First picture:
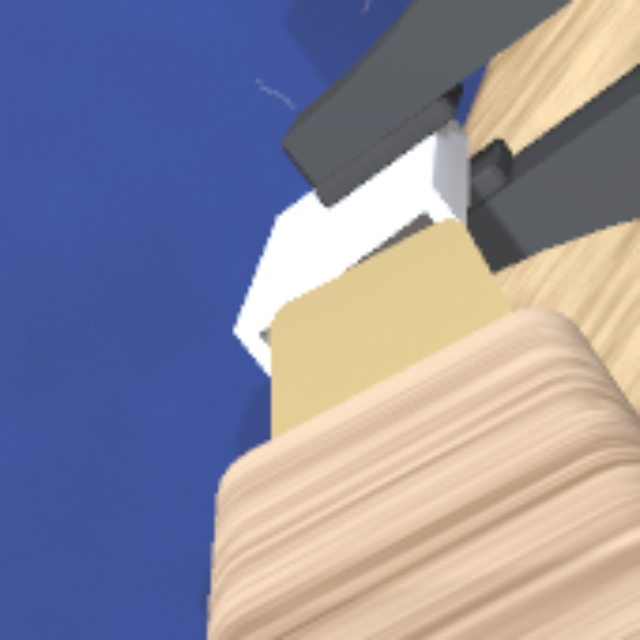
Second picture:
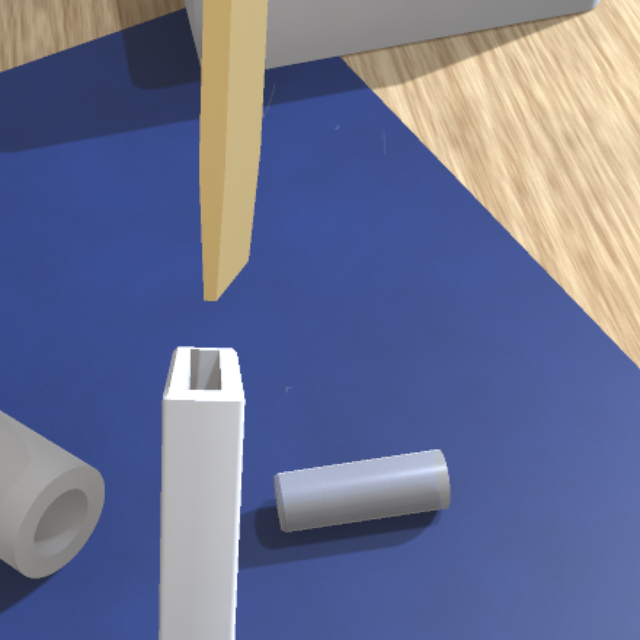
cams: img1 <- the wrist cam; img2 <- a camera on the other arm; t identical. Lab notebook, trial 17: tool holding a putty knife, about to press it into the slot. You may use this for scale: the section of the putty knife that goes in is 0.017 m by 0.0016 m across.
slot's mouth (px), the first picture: (350, 283)
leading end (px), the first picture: (366, 265)
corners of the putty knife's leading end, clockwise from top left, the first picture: (280, 305), (448, 216), (452, 225), (285, 313)
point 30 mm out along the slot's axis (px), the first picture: (329, 377)
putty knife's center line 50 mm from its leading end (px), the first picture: (399, 390)
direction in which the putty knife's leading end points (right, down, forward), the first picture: [-0.12, -0.17, 0.98]
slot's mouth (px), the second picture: (204, 367)
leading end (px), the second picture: (228, 278)
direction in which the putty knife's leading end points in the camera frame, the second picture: [-0.04, 0.91, 0.42]
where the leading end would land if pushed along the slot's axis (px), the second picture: (224, 375)
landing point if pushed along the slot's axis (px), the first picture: (370, 246)

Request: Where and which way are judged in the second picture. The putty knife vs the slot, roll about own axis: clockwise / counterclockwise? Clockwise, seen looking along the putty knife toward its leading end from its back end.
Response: clockwise

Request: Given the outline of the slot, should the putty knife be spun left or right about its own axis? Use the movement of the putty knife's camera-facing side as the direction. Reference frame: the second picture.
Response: right

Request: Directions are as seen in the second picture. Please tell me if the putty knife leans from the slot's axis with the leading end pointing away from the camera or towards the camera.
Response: away

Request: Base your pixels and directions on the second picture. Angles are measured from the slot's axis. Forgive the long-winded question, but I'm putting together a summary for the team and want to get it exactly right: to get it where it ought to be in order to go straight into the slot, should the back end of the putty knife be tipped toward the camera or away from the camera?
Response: Away

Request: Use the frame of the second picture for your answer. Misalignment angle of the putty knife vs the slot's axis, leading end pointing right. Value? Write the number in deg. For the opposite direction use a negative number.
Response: -0.1

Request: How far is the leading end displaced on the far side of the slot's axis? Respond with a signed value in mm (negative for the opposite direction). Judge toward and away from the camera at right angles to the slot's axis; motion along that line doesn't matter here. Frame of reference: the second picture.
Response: -3.3

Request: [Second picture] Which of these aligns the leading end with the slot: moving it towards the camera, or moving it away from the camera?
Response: away
